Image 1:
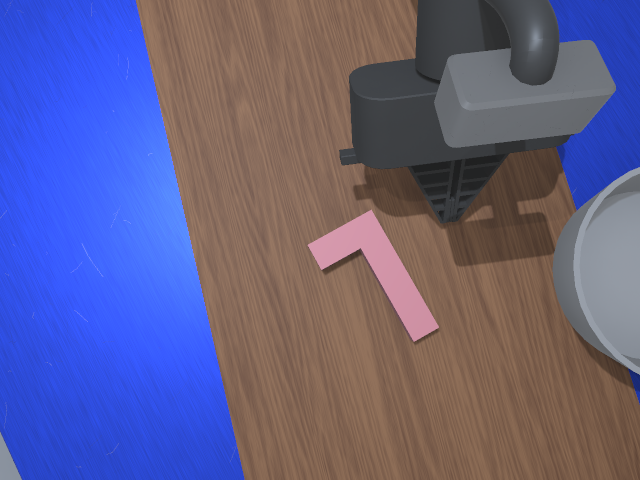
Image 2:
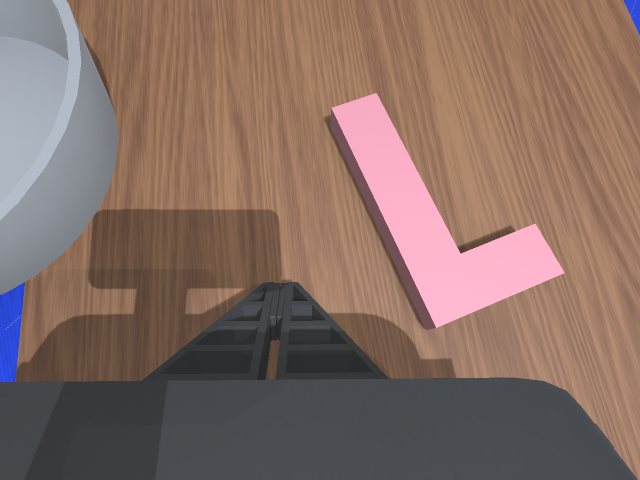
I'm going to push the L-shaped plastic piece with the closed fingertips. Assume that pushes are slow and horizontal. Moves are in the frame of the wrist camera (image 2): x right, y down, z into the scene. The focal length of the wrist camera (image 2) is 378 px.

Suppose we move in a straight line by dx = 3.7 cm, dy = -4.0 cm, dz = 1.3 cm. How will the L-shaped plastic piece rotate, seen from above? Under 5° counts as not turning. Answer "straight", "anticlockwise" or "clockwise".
clockwise

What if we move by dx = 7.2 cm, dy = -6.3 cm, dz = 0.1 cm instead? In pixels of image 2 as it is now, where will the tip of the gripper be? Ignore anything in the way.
[505, 98]
